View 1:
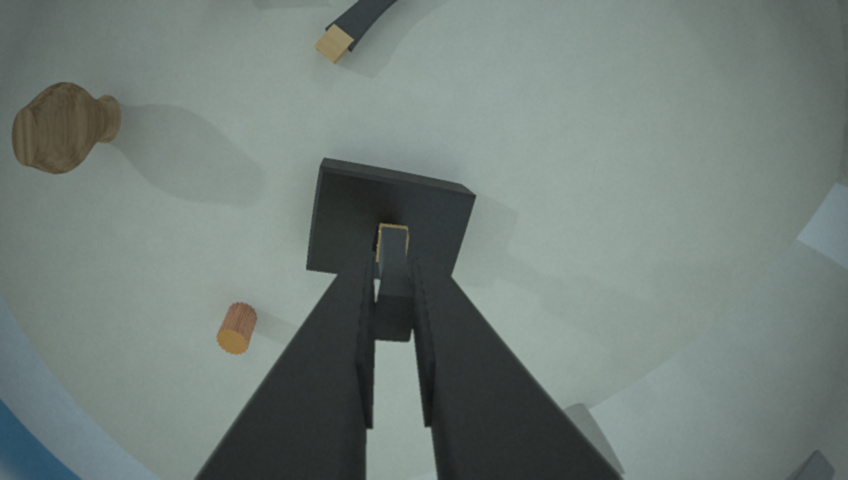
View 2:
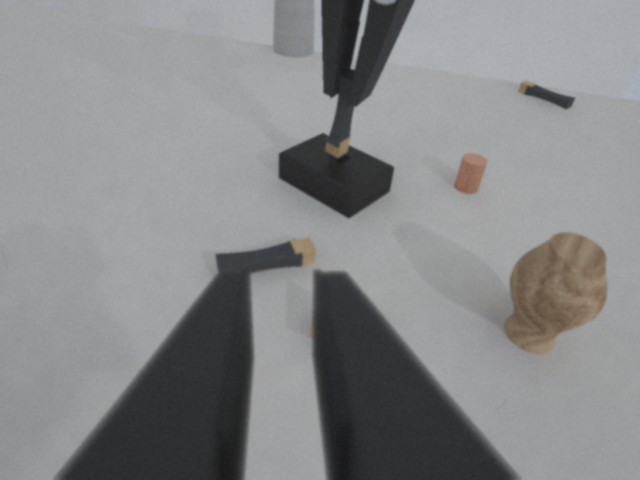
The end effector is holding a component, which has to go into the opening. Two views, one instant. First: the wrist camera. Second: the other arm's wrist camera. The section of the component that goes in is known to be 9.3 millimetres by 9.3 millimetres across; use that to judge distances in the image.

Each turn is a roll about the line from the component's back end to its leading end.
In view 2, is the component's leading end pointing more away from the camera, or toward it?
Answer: Away
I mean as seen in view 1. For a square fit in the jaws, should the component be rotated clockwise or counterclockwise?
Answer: Counterclockwise
